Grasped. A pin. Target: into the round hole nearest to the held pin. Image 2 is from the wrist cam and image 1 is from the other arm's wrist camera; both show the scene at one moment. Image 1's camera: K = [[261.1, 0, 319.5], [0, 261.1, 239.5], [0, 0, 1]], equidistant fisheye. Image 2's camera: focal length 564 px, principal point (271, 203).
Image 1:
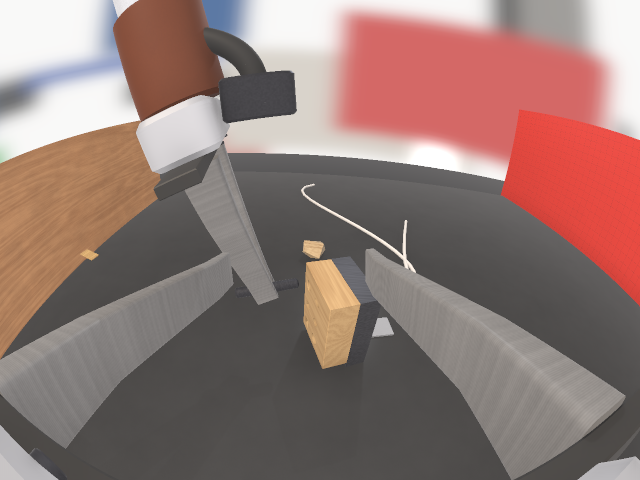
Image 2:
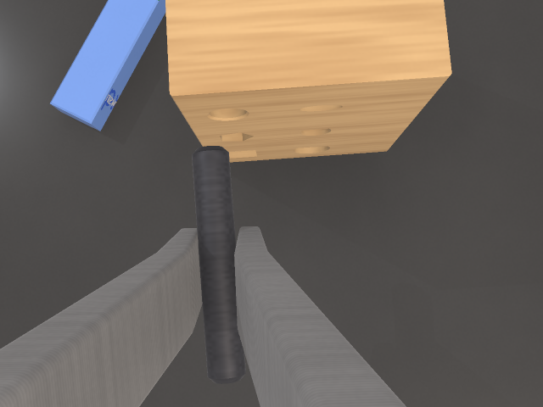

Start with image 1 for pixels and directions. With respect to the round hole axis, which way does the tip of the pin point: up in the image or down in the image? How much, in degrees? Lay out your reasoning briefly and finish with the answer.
Tip at (298, 282)
50 mm back along its center line: (237, 292)
If it were straight, that would be at (237, 290)
The difference has a component of 2.3 px down in the image
At about 1.25 px/mm, that's 2.3 / 1.25 = 1.8 mm
Its back end leans asin(1.8 / 50) = 2° that way, so its tip points up in the image
Answer: Up, 2 deg
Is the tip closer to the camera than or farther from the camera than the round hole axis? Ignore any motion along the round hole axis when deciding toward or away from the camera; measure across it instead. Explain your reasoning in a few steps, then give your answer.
Image 1: tip at (298, 282), round hole at (308, 285)
Image 2: tip at (209, 148), round hole at (228, 114)
Let g be the gap along the axis, d the offset away from image 1's camera, and s the offset downward in image 1
s ≈ -3.8 mm
In image 1 it looks 8.4 mm out along the axis: 0.97 g + 0.25 d = 8.4
In image 2 it looks -4.6 mm across the axis (right is positive): -0.71 d + 0.7 s = -4.6
Solving: g = 8.0 mm, d = 2.7 mm
Answer: Farther
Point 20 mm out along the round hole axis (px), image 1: (284, 289)
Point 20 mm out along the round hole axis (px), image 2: (233, 199)
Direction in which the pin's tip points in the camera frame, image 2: [-0.08, -0.99, 0.09]
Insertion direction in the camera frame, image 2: [-0.07, -0.99, 0.13]
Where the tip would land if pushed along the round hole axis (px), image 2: (208, 114)
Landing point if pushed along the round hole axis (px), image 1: (307, 281)
